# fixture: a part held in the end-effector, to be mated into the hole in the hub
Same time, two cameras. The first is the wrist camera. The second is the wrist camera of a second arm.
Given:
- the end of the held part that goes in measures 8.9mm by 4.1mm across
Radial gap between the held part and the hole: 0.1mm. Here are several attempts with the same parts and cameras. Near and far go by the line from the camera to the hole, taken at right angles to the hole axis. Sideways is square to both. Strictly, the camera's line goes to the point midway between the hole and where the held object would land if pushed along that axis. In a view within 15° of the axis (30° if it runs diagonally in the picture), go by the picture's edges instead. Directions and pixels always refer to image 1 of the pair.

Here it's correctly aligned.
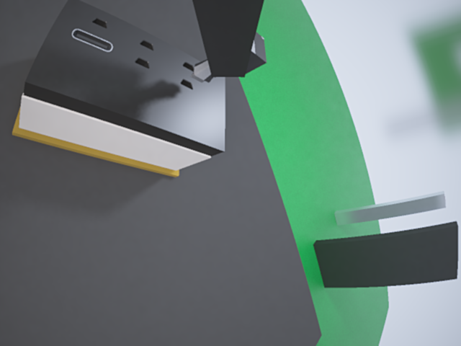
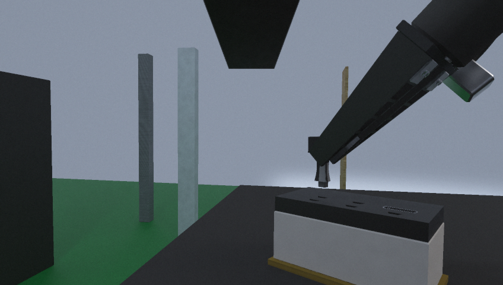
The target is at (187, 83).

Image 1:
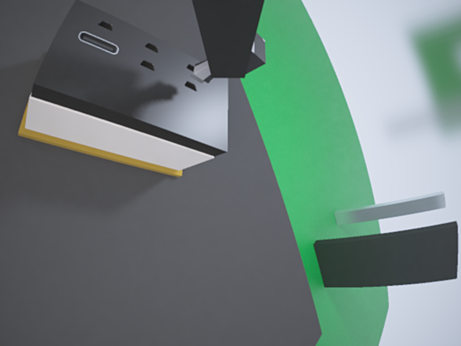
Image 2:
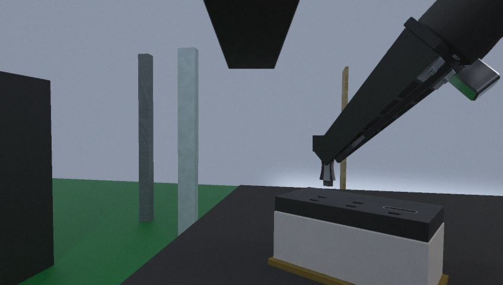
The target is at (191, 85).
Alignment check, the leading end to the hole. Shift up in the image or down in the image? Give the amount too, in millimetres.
down, 2.2 mm
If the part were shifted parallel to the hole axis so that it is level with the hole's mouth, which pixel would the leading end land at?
(185, 85)
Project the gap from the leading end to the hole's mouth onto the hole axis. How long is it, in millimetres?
10.1 mm

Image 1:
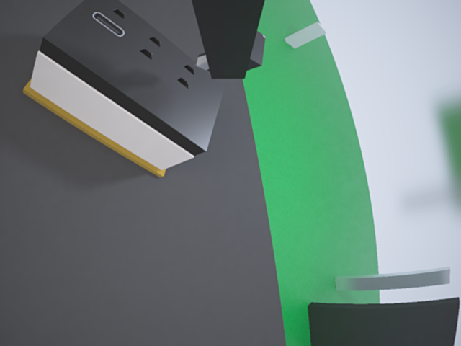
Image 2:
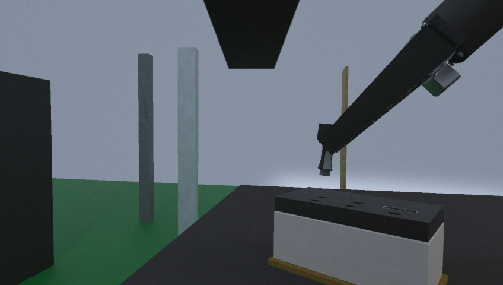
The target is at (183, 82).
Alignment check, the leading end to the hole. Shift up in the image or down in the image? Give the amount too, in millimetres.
down, 2.2 mm
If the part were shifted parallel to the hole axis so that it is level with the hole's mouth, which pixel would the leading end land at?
(182, 79)
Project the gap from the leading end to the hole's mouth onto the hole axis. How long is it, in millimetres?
19.0 mm

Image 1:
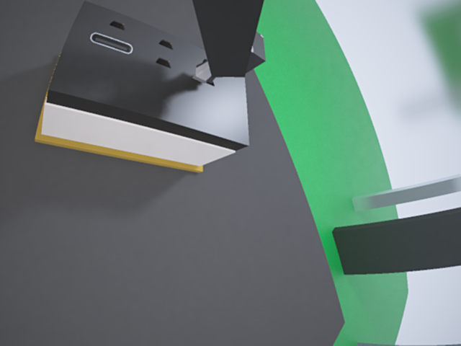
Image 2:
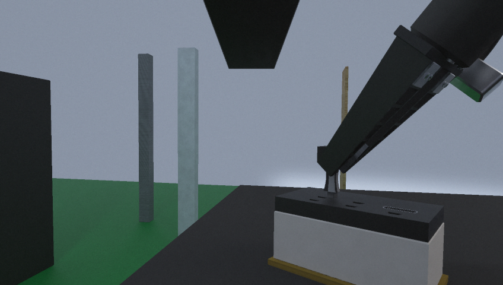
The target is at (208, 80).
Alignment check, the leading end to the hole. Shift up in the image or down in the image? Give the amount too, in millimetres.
down, 4.8 mm
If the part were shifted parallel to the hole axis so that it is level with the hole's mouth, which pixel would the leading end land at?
(197, 78)
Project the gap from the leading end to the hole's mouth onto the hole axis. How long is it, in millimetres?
0.9 mm

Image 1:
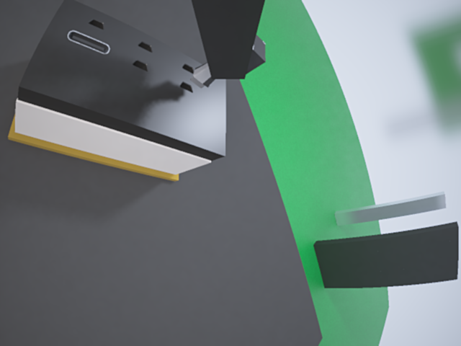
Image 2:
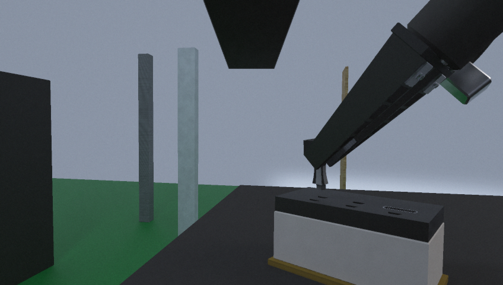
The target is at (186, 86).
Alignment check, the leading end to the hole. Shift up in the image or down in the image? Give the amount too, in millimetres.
up, 1.0 mm
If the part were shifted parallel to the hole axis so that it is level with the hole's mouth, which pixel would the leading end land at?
(188, 87)
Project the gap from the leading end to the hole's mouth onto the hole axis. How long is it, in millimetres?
6.8 mm
